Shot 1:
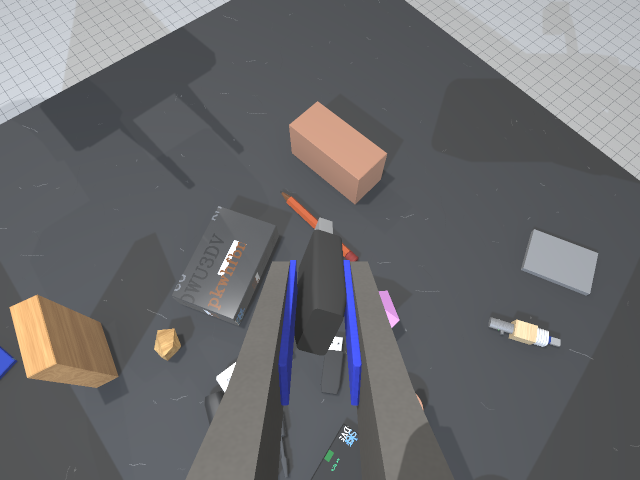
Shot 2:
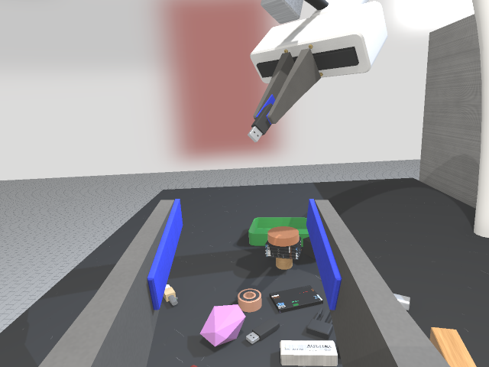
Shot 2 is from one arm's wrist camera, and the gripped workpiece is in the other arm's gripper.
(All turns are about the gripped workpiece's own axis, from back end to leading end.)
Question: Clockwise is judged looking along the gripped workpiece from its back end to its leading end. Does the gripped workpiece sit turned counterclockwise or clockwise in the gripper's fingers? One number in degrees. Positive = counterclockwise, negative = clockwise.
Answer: -20
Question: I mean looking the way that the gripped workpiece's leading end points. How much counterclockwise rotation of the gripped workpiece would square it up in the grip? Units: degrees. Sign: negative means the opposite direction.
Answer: 20
